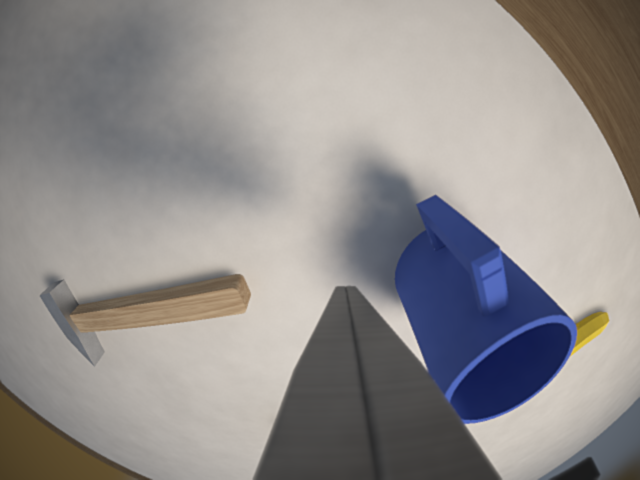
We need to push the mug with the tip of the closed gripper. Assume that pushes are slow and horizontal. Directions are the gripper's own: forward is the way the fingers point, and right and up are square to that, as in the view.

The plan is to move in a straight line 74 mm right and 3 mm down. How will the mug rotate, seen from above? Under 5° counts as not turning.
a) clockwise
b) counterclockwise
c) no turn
a

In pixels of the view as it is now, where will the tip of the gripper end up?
(505, 288)

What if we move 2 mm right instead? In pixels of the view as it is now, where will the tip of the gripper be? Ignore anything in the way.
(349, 291)

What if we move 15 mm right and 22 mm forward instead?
(372, 262)
